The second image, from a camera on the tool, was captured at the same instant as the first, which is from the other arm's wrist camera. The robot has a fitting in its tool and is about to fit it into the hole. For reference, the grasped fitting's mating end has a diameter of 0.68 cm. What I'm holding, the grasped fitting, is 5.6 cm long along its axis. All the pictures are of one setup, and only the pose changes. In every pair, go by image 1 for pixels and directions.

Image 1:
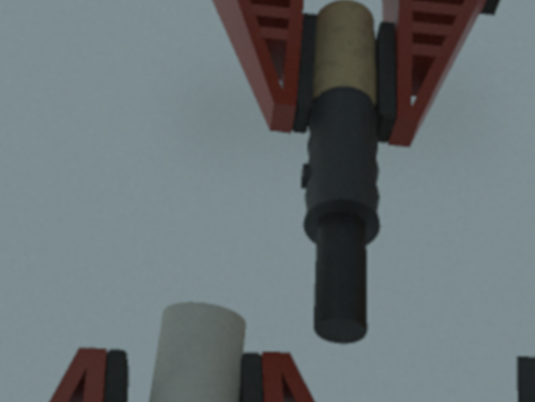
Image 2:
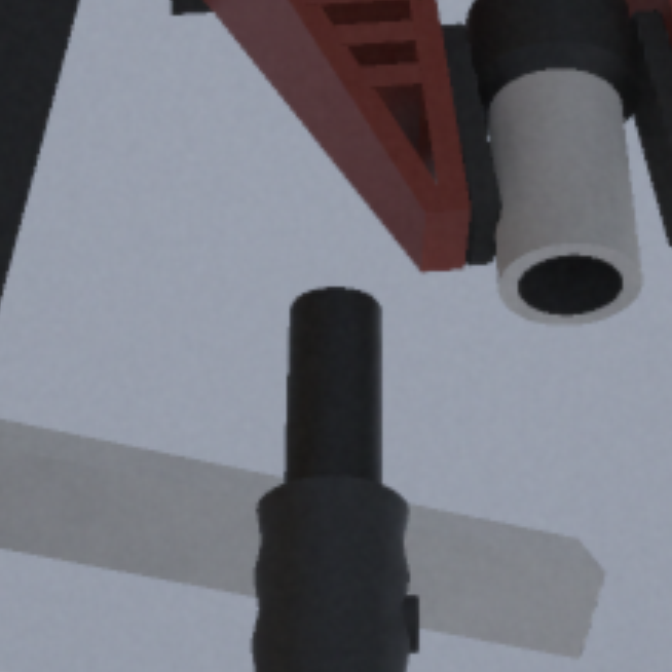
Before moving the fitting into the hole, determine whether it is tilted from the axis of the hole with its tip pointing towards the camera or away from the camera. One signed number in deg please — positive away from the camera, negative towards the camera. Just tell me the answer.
-6.8
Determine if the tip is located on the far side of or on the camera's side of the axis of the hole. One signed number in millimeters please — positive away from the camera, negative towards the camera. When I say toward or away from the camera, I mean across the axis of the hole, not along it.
2.2
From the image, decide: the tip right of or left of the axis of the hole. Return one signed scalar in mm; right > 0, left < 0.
17.0

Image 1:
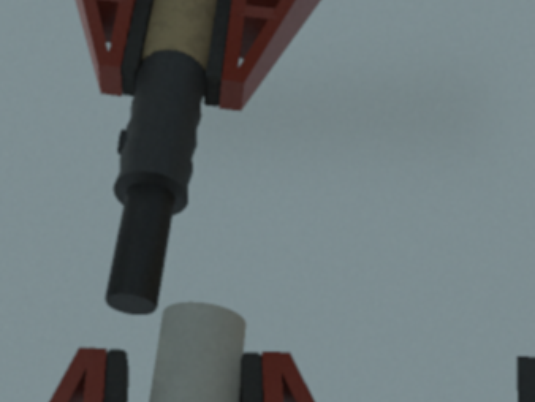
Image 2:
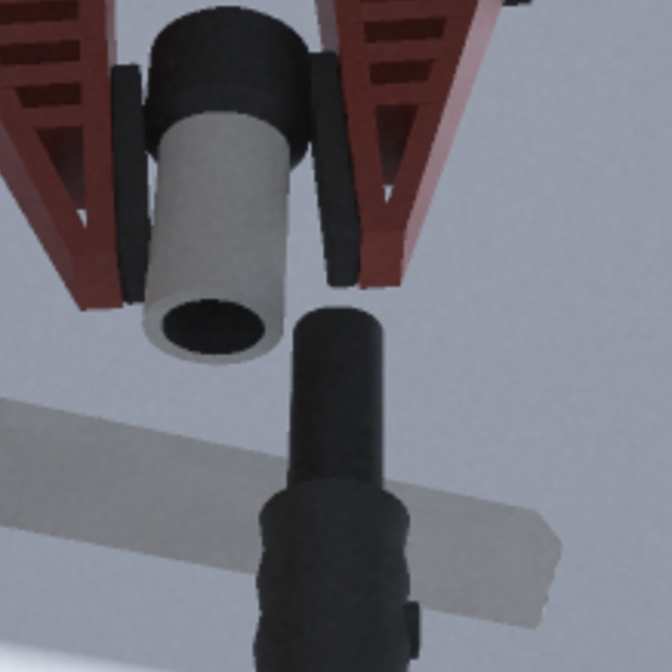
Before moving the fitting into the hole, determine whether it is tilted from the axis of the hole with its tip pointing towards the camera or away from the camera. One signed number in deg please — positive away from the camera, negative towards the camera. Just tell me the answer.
-0.3
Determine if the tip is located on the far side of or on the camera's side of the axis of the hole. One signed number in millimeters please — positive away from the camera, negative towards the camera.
0.0
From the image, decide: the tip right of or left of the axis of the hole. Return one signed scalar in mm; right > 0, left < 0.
-9.4

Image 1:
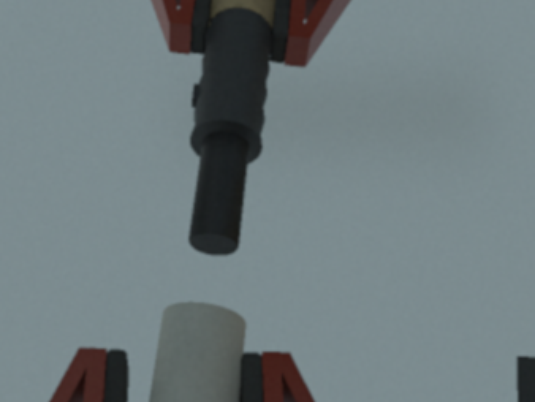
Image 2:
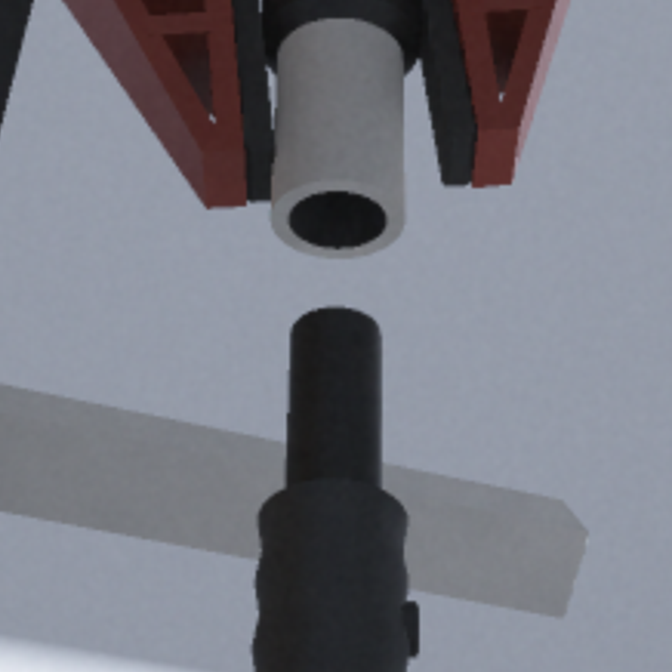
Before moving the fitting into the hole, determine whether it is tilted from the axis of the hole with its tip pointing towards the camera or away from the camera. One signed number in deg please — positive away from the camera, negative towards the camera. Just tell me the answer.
0.0
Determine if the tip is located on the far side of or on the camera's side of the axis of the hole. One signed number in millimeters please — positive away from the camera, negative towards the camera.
0.0
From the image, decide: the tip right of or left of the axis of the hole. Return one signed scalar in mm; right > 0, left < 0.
0.0
